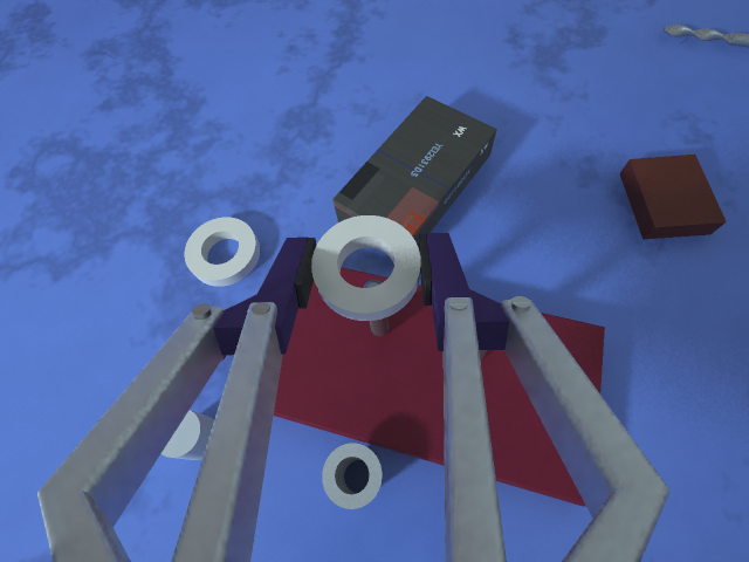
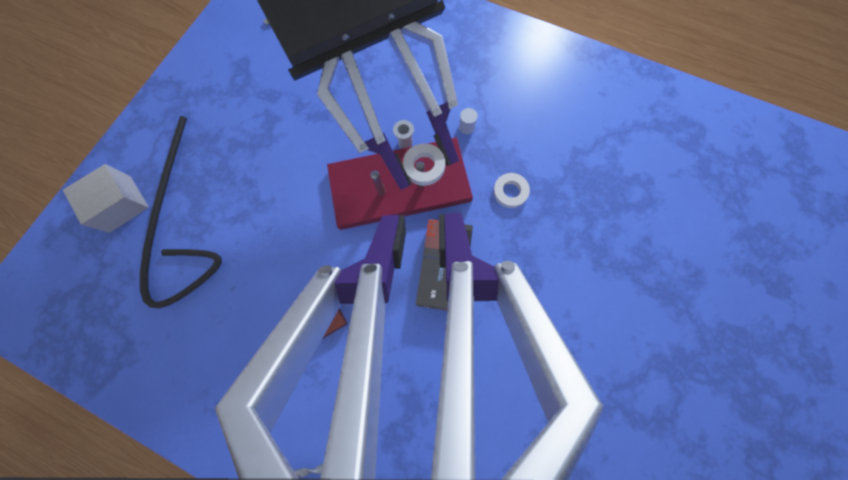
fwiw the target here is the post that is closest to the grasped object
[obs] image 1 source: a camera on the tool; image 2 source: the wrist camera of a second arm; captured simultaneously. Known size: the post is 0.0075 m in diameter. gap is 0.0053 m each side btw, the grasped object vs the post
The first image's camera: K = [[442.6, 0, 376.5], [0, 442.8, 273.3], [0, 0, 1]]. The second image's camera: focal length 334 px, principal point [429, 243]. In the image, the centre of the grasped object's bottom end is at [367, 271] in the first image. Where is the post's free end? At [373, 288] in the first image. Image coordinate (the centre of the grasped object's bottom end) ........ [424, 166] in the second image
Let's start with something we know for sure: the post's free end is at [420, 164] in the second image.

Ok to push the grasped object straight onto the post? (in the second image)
Yes. It's lined up and straight, so guide it straight on.
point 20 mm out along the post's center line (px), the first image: [368, 260]
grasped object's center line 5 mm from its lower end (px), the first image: [366, 265]
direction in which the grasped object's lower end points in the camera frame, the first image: [0.05, 0.43, 0.90]
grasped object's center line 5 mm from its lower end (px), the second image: [424, 163]
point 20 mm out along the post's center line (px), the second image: [418, 152]
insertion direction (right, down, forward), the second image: [0.02, 0.24, 0.97]
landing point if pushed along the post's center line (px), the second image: [424, 167]
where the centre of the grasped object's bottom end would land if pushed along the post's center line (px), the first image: [368, 275]
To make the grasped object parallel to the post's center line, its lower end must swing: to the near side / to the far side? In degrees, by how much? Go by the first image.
0°
